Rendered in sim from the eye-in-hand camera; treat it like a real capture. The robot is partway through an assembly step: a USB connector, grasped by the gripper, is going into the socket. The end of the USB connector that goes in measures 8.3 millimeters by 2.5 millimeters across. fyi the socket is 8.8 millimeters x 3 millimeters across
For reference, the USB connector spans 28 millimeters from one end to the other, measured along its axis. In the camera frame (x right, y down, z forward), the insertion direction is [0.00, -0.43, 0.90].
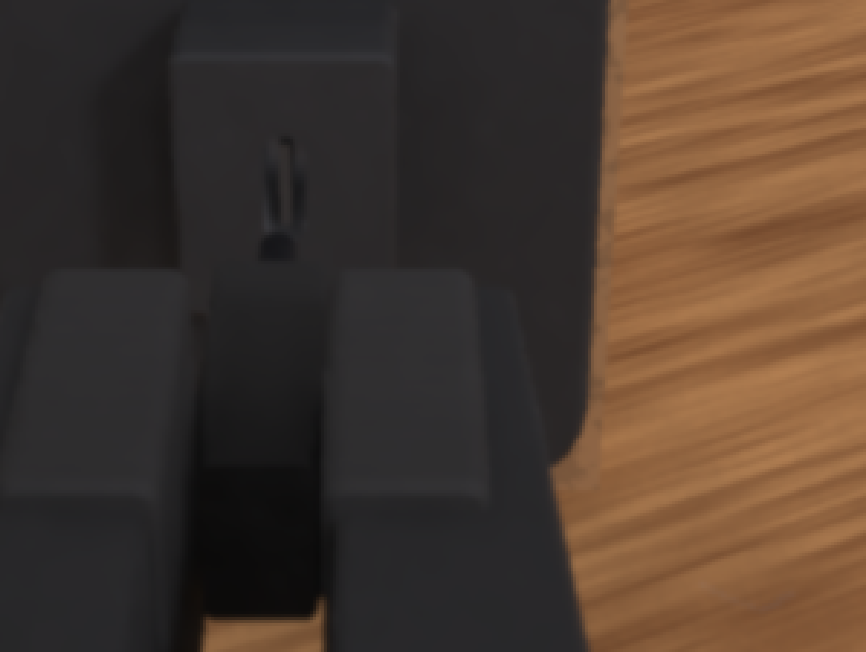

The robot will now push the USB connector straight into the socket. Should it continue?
Not yet. Tilt the USB connector's back end 3° away from the camera, pivoting on its leading end. Then guide it straight in.
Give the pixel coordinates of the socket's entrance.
(284, 190)
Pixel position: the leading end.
(278, 284)
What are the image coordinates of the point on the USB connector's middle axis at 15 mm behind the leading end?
(269, 409)
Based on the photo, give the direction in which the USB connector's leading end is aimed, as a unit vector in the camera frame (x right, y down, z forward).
[0.00, -0.38, 0.93]
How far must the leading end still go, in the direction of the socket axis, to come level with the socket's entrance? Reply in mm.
12.5 mm
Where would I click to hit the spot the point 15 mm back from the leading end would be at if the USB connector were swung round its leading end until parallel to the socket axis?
(269, 421)
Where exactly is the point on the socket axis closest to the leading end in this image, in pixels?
(277, 285)
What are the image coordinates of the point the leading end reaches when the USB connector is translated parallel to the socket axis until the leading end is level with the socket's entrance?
(285, 189)
